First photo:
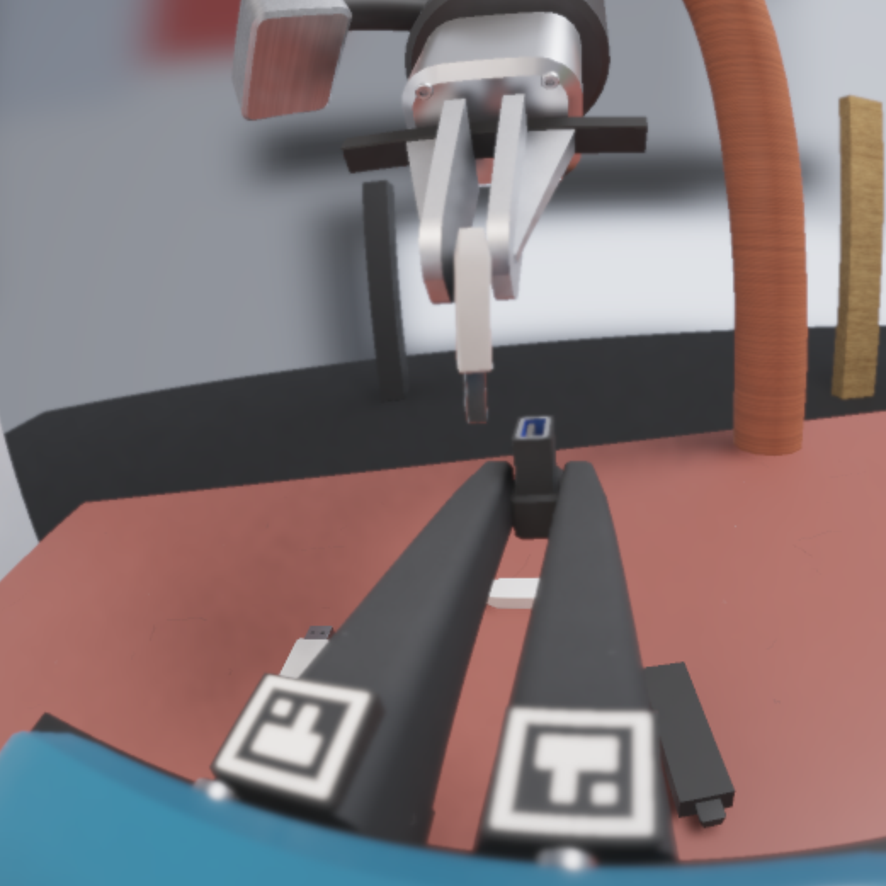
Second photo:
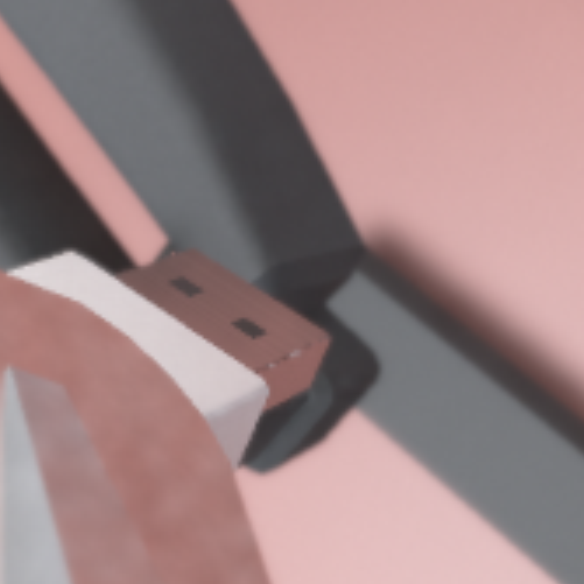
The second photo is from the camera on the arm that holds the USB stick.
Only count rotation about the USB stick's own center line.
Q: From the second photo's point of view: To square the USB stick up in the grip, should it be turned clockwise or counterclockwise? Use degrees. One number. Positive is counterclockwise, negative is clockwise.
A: -14
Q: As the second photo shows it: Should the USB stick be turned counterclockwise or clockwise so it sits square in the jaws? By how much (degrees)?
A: Clockwise, 14°
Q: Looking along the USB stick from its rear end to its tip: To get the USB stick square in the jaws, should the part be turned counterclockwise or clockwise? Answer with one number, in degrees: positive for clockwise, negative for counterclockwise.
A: +14
